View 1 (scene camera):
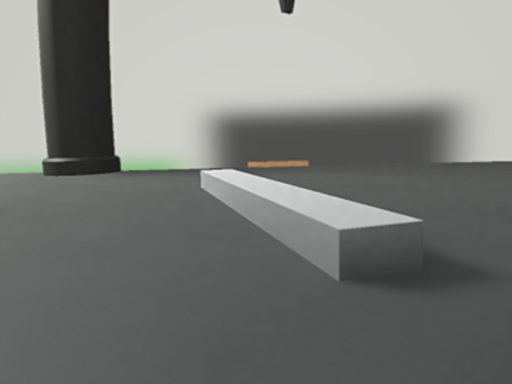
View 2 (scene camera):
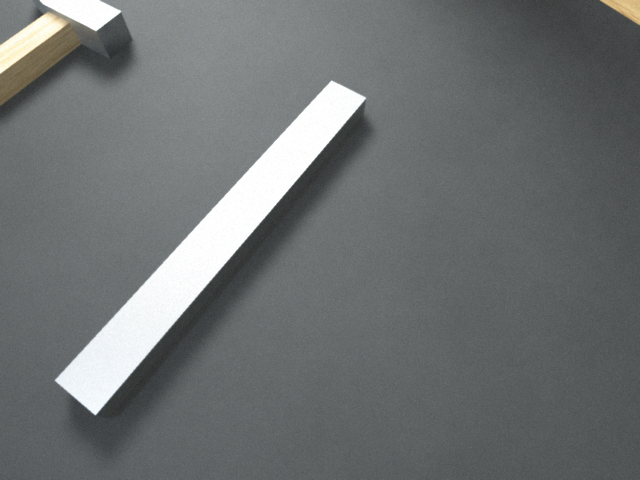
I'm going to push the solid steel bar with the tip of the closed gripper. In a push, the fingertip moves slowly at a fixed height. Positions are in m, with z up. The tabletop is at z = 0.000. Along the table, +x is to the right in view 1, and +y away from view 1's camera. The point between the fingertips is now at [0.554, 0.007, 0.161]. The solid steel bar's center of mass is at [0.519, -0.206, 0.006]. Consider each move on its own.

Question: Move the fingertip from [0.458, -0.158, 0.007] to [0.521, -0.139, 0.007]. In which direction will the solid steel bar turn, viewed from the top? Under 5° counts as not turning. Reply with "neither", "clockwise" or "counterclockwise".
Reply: clockwise

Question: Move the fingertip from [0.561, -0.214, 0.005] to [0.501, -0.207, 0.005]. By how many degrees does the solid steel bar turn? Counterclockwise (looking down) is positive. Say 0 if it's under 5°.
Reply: -13

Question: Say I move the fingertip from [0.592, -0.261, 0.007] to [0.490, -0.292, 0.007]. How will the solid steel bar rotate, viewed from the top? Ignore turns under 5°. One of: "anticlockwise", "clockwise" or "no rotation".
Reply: clockwise

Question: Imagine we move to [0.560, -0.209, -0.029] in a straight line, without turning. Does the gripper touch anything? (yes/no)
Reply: yes

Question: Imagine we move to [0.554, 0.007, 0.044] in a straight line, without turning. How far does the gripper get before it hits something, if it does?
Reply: All the way

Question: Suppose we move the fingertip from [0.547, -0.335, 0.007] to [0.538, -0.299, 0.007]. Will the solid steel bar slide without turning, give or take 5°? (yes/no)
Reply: yes

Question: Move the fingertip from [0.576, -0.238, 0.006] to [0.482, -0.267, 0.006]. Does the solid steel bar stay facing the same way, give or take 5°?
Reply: No

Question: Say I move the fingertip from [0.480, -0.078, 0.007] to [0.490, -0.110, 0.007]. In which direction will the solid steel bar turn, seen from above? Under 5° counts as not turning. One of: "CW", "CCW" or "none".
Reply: none

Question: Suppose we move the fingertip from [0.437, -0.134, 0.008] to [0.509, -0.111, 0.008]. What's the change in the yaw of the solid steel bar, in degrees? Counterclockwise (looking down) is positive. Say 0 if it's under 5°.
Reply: -15

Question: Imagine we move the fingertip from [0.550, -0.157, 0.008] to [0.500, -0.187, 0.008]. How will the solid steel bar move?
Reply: It slides, and turns counterclockwise by about 15° (seen from above).

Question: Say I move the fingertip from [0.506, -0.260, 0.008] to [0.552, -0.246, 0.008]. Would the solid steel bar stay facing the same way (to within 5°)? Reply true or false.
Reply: false

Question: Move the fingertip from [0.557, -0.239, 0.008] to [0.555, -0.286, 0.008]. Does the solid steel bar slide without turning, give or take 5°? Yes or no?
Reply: Yes

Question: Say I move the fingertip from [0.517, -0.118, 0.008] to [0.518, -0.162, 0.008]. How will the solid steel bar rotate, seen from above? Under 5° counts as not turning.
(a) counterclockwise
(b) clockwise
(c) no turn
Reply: c
